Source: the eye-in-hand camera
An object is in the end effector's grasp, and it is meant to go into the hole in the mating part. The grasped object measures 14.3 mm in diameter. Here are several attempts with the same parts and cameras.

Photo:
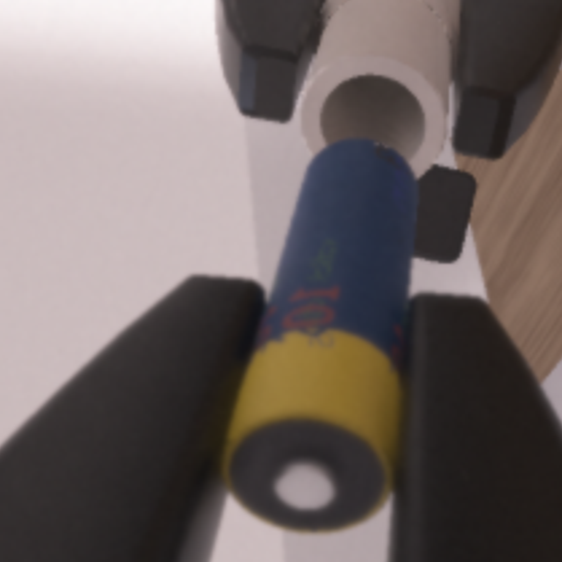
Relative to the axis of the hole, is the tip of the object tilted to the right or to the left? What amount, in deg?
0.0°

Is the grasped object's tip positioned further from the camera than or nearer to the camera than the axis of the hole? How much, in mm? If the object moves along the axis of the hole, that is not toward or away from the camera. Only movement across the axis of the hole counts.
0 mm

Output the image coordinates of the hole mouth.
(373, 124)

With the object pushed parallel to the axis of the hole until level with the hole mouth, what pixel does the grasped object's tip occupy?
(373, 124)

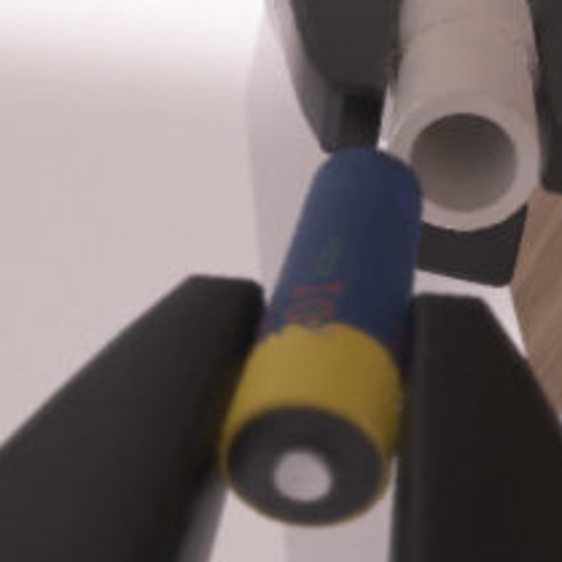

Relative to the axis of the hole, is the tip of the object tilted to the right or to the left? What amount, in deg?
right, 1.2°

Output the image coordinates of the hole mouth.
(463, 164)

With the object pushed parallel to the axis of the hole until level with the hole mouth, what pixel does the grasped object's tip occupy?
(373, 159)

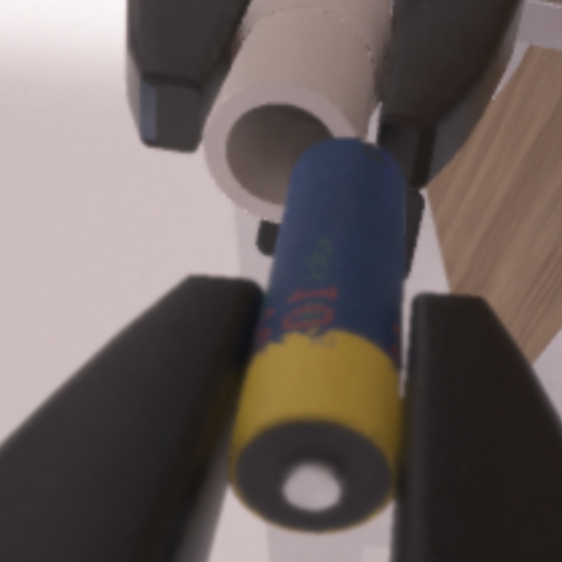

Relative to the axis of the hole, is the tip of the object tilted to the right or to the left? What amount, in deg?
left, 1.3°

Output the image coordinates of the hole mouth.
(282, 156)

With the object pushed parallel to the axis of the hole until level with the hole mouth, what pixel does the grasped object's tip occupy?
(353, 157)
